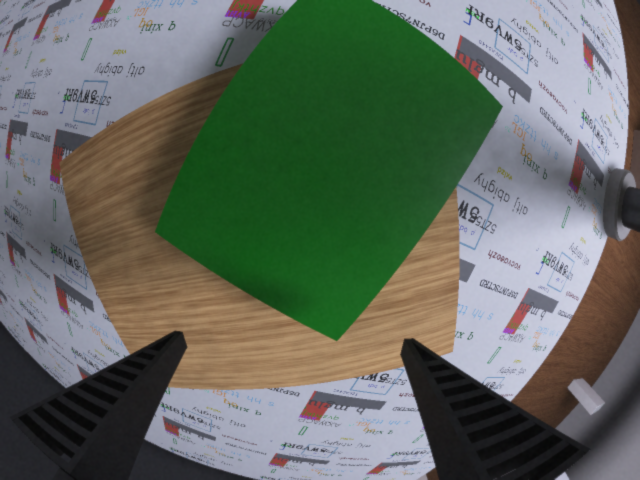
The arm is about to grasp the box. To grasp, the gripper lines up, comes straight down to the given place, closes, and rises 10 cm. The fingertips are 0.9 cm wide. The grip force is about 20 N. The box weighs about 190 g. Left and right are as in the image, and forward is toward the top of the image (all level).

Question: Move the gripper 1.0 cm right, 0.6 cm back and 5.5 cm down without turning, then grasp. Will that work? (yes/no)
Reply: no
